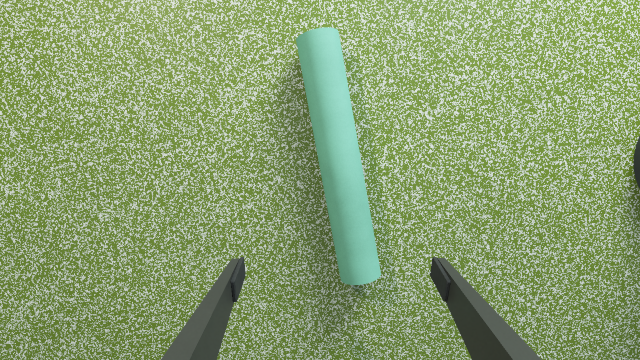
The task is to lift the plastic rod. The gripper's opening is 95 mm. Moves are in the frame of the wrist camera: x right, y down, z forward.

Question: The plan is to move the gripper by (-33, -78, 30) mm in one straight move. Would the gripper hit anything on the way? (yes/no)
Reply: no
